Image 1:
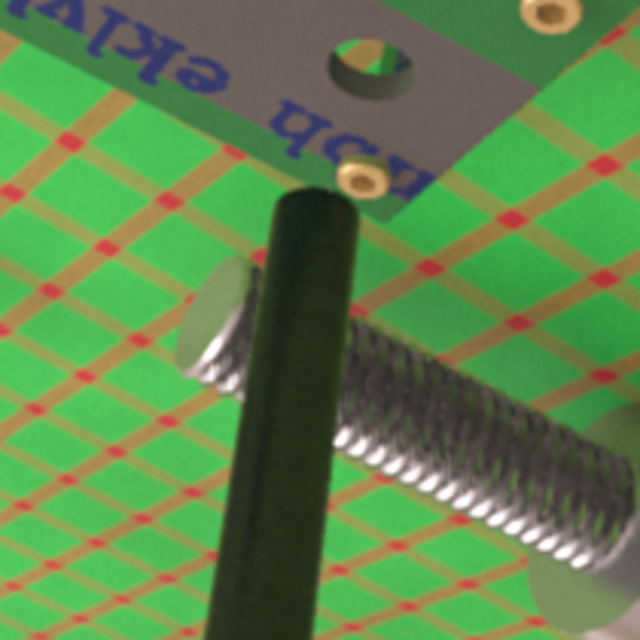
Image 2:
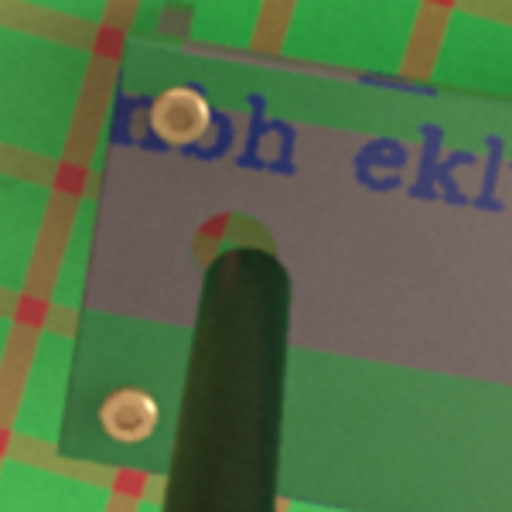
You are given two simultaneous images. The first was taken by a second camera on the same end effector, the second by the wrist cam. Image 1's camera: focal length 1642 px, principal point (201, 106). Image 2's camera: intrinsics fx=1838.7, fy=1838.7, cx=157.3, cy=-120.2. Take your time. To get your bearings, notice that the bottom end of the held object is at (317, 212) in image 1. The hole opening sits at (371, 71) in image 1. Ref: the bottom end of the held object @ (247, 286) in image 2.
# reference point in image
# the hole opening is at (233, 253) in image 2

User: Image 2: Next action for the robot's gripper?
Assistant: Tilt the held object's tail end 4 degrees toward the camera, pivoting on its tip. Move the held object 1.2 mm left and 2.7 mm away from the camera. Then push it straight in.
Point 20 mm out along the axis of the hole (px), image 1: (333, 270)
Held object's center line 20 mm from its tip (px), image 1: (286, 435)
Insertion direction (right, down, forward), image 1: [0.20, -0.74, 0.64]
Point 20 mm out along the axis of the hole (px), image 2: (225, 355)
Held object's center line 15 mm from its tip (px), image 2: (234, 384)
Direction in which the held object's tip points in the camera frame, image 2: [0.10, -0.23, 0.97]
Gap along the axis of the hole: 13.4 mm
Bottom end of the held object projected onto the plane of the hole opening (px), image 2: (250, 223)
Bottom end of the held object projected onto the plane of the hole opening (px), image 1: (343, 84)
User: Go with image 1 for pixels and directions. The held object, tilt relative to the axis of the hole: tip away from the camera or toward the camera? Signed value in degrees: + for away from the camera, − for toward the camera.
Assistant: 3
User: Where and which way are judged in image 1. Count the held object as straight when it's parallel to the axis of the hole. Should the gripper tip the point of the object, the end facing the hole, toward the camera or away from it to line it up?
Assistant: Toward the camera
